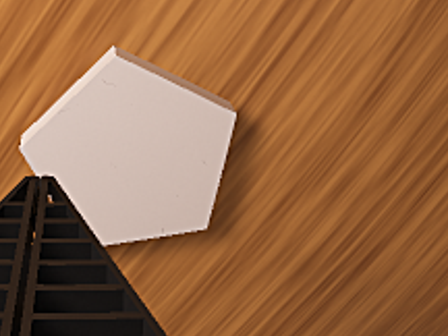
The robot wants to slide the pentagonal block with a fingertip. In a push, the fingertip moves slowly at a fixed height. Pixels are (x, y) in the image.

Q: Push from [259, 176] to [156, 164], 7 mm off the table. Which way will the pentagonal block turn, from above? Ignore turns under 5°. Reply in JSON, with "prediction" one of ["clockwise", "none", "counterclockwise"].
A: {"prediction": "none"}
